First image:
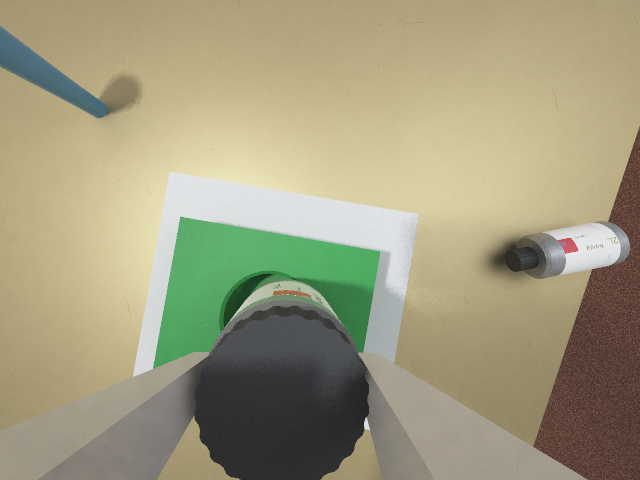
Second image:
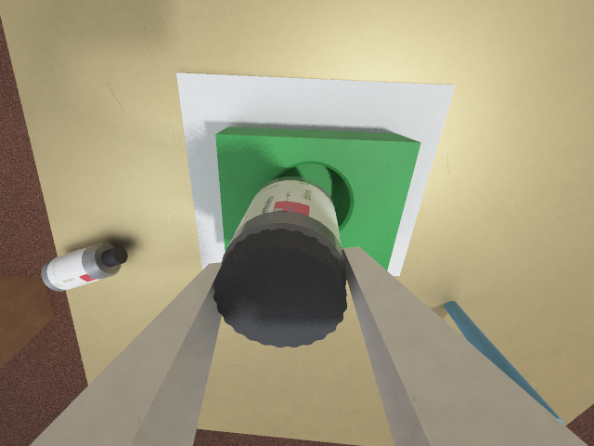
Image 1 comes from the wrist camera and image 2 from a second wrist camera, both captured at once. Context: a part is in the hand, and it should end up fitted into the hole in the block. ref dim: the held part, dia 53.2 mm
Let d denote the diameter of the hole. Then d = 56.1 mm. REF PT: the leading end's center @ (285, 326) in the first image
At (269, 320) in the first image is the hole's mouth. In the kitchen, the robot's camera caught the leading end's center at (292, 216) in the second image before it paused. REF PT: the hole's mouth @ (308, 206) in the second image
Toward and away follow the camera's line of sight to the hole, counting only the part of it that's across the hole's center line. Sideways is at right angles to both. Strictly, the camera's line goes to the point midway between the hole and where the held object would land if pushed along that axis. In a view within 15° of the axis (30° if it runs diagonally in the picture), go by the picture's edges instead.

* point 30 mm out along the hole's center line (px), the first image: (259, 337)
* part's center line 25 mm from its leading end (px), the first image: (285, 342)
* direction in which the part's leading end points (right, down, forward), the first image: [-0.07, 0.02, 1.00]
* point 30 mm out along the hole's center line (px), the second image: (313, 226)
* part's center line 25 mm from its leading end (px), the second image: (289, 236)
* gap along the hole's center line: 13 mm
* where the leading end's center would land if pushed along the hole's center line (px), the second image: (292, 208)
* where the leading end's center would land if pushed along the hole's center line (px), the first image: (287, 320)
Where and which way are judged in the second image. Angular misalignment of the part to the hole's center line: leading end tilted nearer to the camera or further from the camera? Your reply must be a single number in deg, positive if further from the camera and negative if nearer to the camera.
0.0
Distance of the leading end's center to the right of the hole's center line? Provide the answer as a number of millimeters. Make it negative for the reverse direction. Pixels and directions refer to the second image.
-11
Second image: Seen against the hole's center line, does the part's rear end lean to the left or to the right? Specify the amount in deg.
5.2 degrees left
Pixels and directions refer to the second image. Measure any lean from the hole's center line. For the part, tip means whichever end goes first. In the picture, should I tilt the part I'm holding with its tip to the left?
Yes
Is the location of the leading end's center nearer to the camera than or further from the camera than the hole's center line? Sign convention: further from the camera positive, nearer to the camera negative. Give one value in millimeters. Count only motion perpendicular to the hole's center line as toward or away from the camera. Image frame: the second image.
0
